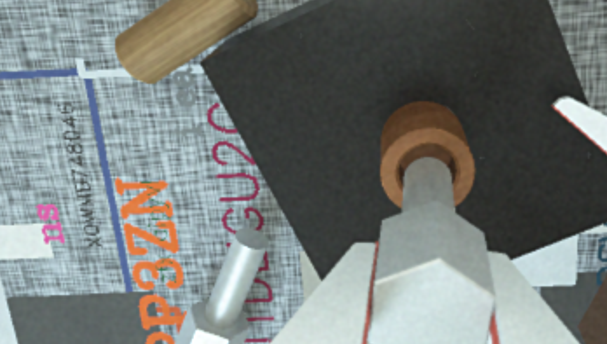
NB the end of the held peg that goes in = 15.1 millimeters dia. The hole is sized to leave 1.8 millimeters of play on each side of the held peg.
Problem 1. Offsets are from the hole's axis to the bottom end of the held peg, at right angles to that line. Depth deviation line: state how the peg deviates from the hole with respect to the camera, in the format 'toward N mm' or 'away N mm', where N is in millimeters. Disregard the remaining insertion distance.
away 1.3 mm
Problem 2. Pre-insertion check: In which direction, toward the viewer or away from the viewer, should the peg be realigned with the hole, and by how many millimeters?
Toward the viewer, 1.3 mm
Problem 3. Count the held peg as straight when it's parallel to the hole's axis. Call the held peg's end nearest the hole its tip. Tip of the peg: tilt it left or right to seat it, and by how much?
Left by 3.3°
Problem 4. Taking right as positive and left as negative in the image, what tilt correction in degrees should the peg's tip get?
-3.3°
